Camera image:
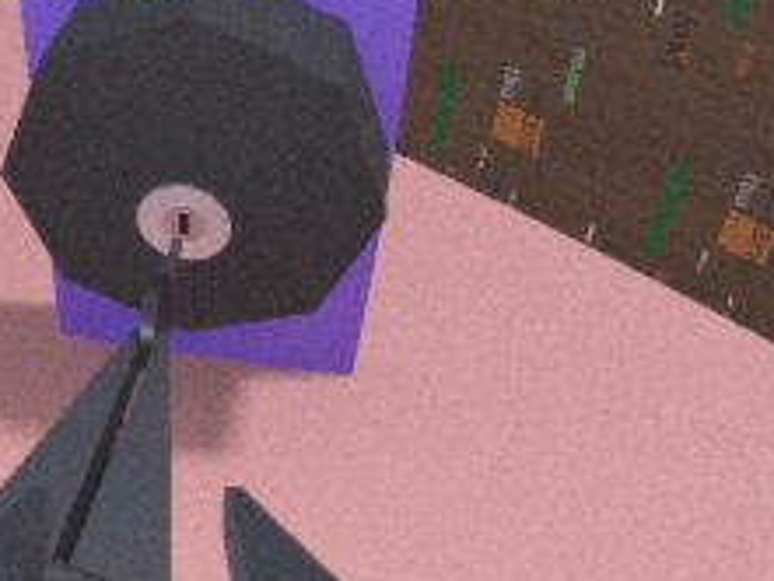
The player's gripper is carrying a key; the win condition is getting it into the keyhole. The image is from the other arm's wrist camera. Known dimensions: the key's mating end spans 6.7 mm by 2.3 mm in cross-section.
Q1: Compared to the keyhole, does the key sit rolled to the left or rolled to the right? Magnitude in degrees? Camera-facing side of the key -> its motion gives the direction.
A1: Hard to tell from this view: probably between 35.0 degrees left and 11.0 degrees right. I'd look again from closer, or from another side.
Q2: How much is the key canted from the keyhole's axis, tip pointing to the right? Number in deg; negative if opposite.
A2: -1.8
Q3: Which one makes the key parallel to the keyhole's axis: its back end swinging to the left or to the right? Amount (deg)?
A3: 1.8 degrees left
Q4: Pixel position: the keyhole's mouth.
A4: (183, 224)
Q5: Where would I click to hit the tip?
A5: (178, 240)
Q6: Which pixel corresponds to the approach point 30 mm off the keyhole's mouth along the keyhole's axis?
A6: (161, 297)
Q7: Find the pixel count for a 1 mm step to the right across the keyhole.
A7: 3.6
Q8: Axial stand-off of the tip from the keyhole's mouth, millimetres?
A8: 7 mm
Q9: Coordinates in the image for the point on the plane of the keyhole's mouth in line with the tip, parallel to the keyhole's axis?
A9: (183, 223)
